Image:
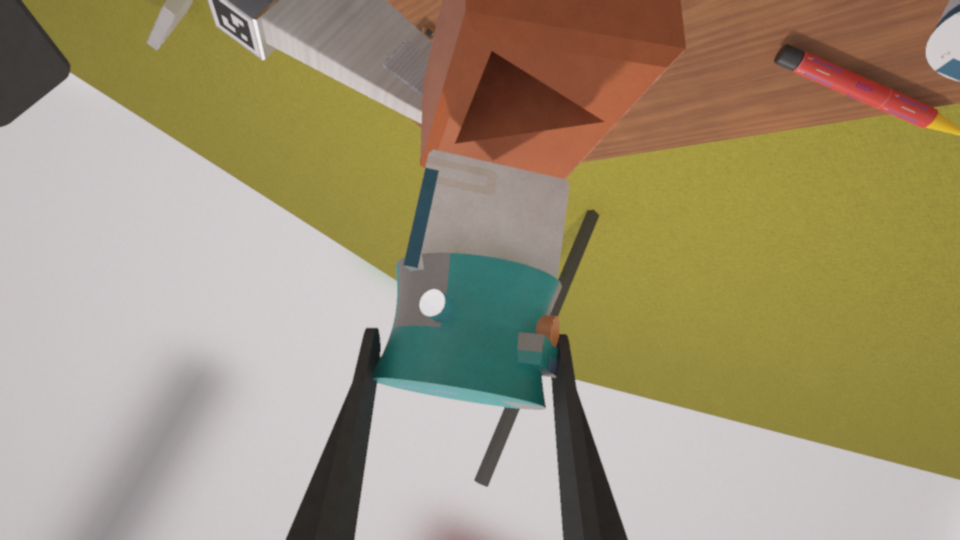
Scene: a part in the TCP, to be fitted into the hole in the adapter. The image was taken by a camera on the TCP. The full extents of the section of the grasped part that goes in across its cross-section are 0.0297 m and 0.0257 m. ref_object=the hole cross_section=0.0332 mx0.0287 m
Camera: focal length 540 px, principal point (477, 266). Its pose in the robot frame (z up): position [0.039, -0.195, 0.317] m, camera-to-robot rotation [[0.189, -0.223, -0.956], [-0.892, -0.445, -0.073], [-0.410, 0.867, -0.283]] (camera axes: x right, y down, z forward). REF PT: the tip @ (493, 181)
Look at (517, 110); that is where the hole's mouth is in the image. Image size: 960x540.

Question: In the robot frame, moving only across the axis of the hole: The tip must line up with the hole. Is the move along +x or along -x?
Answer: +x

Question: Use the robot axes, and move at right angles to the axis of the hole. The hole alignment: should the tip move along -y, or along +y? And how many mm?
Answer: -y, 1.2 mm

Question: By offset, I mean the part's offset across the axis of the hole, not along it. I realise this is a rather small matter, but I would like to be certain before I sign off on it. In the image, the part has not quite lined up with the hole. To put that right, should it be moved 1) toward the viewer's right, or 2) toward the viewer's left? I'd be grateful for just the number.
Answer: 1

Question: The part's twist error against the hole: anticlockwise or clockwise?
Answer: The twist error is anticlockwise.

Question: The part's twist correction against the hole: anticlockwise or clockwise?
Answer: The twist correction is clockwise.

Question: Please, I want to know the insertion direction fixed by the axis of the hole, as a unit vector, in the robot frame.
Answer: [-0.04, 0.41, -0.91]

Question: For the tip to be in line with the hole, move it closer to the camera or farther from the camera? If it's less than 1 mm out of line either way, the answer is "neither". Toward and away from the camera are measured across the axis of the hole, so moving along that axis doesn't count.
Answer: closer

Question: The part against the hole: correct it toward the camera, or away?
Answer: toward the camera

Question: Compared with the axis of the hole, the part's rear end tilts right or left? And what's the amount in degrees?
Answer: left, 9°

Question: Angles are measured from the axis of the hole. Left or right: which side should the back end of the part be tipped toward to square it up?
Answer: Right

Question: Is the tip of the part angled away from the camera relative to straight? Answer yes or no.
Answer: yes

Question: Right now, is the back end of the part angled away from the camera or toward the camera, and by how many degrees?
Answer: Toward the camera, 3 degrees

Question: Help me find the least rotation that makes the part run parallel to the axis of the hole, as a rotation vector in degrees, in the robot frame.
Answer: [10, -1, -1]
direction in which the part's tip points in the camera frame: [0.17, -0.94, 0.31]
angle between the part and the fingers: 26°

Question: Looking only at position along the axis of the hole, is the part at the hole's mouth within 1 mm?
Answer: no
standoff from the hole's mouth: 9.3 mm
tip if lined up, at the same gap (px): (517, 152)
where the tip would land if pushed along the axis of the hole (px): (493, 143)
